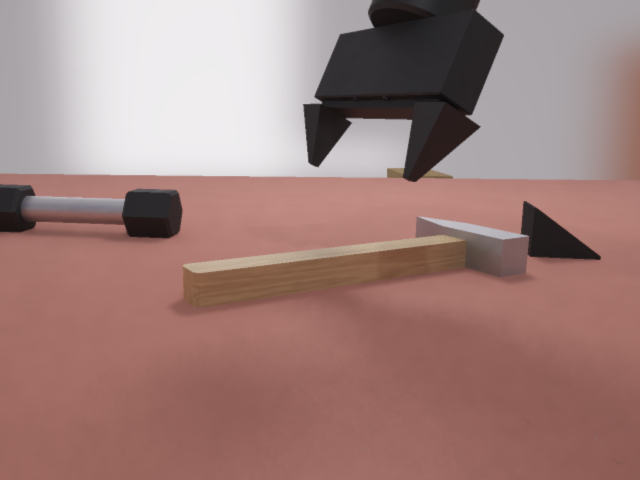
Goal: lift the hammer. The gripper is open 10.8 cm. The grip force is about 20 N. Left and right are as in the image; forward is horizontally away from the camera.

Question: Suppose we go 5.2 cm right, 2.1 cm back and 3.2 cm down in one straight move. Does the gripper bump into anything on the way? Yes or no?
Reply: No
